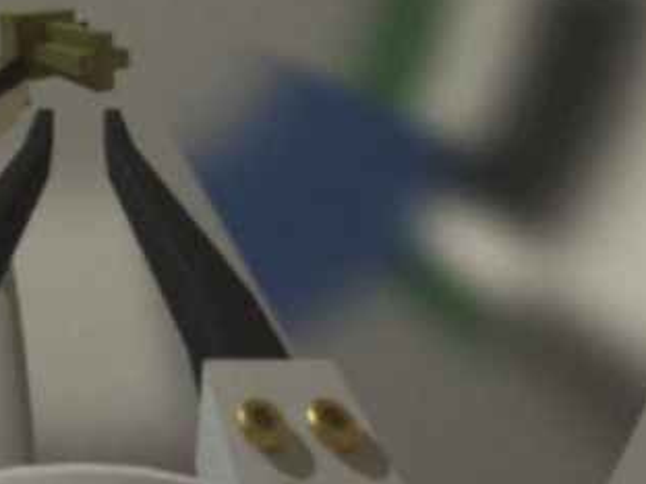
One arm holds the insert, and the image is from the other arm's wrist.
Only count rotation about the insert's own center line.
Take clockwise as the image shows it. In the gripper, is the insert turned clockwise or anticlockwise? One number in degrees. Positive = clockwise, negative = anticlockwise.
16
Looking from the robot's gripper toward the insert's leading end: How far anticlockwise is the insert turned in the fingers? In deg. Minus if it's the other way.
16
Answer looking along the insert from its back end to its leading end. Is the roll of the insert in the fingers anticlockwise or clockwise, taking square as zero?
Anticlockwise
